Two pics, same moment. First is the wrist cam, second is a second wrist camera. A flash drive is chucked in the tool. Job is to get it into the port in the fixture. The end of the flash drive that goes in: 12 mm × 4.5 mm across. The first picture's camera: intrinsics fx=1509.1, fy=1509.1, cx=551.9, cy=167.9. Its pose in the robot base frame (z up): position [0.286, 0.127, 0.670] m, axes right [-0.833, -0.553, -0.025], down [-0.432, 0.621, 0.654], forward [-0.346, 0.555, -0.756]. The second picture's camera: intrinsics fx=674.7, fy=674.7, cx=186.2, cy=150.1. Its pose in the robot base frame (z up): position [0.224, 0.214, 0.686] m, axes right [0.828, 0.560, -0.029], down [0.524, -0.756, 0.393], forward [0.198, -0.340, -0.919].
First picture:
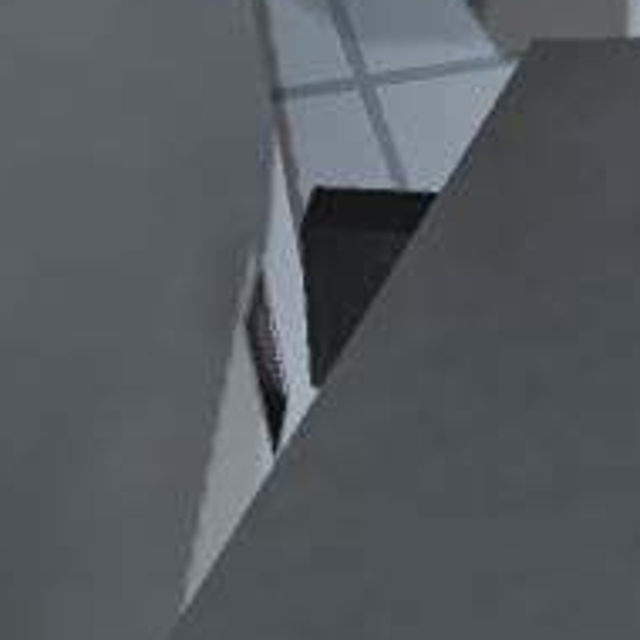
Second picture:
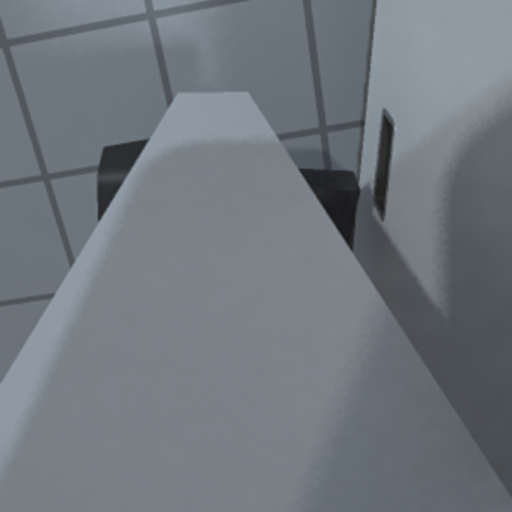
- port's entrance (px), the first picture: [267, 365]
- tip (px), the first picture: [310, 288]
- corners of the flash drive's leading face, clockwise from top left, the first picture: [312, 183], [321, 344], [309, 391], [298, 226]
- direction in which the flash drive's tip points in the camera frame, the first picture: [-1.00, -0.05, 0.01]
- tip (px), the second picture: [350, 216]
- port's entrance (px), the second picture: [383, 164]
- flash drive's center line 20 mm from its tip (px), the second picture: [199, 210]
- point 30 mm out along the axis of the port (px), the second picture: [150, 164]
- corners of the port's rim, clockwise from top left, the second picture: [383, 112], [393, 126], [383, 216], [374, 199]
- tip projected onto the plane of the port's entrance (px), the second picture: [378, 216]
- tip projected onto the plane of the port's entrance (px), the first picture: [247, 288]
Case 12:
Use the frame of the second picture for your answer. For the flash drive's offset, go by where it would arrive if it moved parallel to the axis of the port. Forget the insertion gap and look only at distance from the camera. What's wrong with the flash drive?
Too far from the camera.
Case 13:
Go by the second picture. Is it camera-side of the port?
No.
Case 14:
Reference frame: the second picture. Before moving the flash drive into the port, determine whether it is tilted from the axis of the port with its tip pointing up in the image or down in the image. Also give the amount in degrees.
2° down
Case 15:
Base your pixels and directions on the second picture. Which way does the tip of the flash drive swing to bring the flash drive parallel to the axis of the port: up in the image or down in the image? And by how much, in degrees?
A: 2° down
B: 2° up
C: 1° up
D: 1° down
B
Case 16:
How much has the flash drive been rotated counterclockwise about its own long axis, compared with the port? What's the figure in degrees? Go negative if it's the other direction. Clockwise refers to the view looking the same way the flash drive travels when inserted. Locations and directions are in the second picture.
-9
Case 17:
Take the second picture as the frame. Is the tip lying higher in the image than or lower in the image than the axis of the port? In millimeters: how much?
6.8 mm lower
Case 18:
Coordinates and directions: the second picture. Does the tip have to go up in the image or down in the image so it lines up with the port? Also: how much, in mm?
6.8 mm up
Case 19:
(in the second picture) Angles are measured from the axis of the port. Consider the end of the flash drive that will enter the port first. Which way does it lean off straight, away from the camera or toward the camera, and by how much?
Away from the camera, 2°
